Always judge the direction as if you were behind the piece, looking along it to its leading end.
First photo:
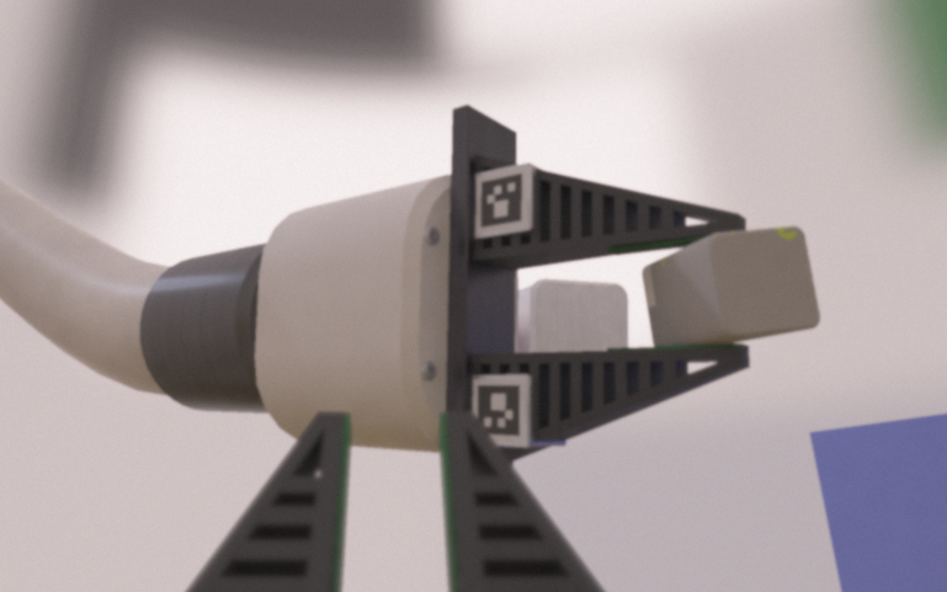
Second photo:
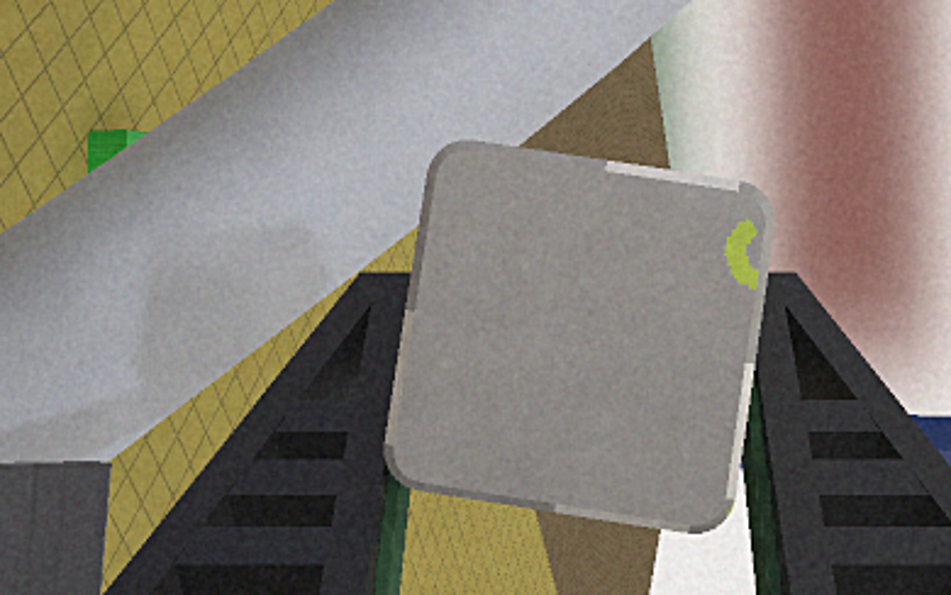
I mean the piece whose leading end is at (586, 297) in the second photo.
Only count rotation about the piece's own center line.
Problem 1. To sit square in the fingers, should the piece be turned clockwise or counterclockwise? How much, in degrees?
8.6 deg counterclockwise
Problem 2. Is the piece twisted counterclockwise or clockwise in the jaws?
Clockwise
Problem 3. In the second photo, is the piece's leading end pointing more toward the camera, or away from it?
Away
